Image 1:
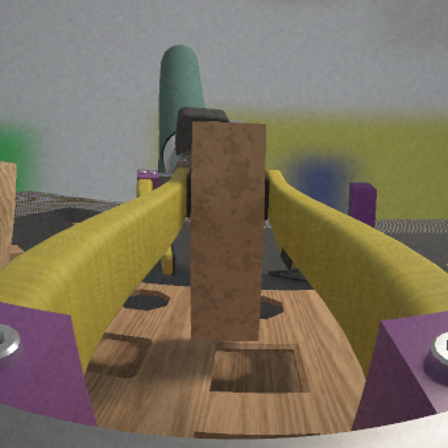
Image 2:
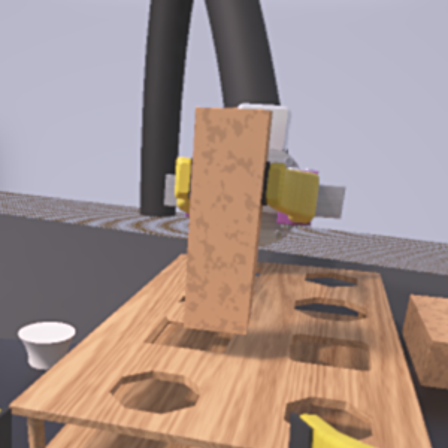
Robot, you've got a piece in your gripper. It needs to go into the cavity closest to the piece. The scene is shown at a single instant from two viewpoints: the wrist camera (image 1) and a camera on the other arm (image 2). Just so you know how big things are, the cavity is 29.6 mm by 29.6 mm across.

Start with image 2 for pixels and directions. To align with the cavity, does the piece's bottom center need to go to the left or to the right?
Left

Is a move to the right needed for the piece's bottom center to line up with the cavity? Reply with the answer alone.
No

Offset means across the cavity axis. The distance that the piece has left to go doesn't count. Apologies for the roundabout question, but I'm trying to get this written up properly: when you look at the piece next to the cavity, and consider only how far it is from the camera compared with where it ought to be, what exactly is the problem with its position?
It's too close to the camera

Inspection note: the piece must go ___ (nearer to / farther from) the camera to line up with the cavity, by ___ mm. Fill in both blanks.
Farther from, 12.6 mm

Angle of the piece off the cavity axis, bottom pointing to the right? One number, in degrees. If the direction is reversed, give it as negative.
0

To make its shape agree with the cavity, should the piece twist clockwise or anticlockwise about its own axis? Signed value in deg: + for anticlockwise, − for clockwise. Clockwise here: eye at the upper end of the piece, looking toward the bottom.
-3

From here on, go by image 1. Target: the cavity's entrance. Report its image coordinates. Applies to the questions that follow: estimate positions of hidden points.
[255, 365]

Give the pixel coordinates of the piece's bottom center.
[225, 326]

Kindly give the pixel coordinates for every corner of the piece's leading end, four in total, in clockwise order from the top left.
[196, 312], [254, 313], [258, 341], [190, 339]

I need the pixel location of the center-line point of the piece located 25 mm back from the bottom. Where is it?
[226, 263]

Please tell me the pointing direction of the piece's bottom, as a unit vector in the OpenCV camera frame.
[-0.02, 1.00, -0.03]

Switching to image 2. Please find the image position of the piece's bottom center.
[218, 320]

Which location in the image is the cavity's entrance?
[194, 333]

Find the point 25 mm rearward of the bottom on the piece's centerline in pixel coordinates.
[224, 255]

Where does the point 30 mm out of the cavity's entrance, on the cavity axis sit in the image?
[198, 261]

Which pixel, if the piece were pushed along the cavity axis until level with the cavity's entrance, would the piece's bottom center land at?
[216, 346]

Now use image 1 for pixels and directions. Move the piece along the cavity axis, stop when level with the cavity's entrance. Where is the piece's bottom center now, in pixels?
[224, 350]

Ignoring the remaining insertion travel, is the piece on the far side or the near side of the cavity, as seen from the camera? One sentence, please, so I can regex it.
It is on the far side.

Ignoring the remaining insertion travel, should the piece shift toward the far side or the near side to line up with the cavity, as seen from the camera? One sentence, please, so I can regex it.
It should shift toward the near side.
